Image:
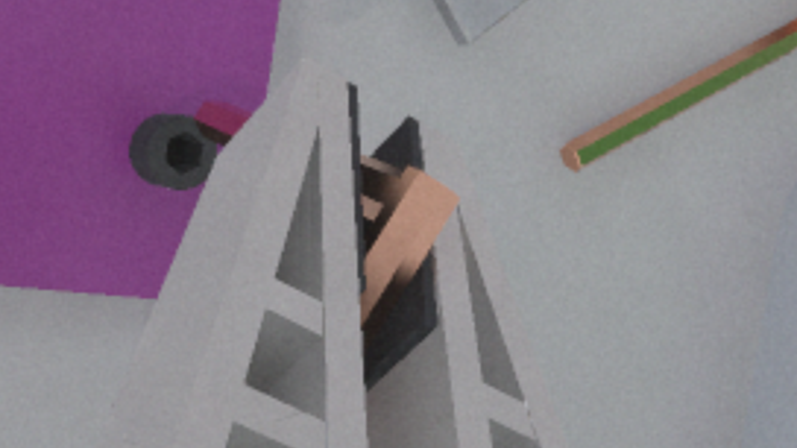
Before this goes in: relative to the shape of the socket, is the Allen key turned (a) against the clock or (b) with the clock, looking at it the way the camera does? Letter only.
b
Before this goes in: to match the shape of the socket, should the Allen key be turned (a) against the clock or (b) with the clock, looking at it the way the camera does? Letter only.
a
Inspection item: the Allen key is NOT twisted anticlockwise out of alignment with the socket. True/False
True
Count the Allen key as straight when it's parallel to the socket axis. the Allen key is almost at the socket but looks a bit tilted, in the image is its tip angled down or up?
its tip is angled up.
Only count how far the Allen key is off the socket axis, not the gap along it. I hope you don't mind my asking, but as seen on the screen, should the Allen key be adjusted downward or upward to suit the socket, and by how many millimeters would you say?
Downward, 4.2 mm
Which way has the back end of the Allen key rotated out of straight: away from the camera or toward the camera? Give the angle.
Toward the camera, 8°
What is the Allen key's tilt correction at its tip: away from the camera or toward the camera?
The tip needs 8° toward the camera.
